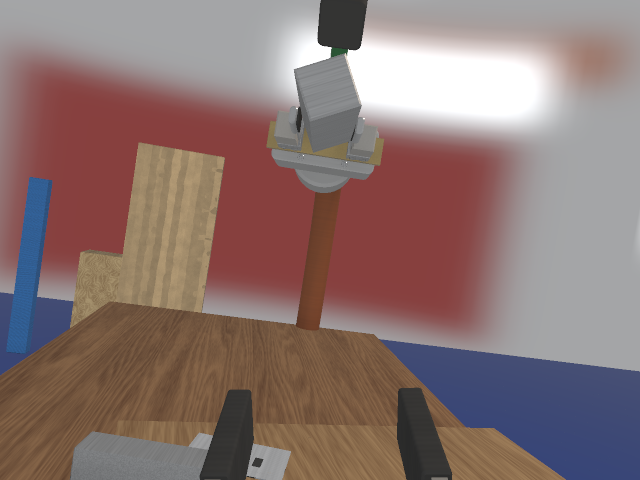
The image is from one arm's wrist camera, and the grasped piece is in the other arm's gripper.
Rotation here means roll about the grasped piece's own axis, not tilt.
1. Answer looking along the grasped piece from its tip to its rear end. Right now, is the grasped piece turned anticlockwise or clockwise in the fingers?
Anticlockwise
